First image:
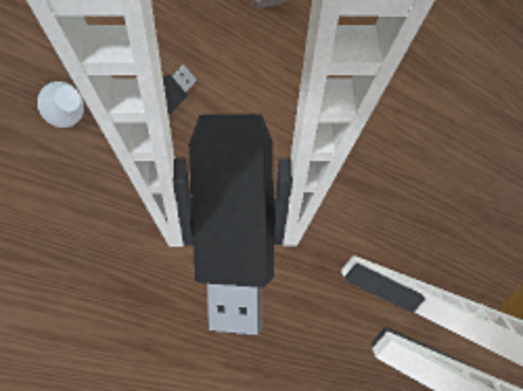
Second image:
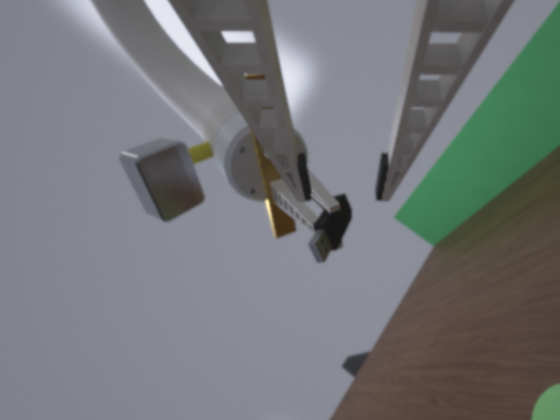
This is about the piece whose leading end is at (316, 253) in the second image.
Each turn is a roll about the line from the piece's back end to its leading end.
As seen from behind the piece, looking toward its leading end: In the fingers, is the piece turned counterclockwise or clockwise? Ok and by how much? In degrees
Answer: clockwise, 18°
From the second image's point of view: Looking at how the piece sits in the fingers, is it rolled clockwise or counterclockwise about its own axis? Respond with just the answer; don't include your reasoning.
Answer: counterclockwise
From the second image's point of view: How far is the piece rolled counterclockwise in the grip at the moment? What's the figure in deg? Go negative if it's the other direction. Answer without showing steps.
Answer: 18
